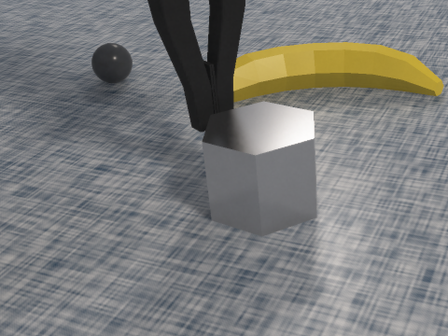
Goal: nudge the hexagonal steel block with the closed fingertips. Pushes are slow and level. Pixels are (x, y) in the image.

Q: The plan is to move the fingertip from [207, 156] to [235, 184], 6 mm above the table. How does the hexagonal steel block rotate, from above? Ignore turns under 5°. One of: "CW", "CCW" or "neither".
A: CCW
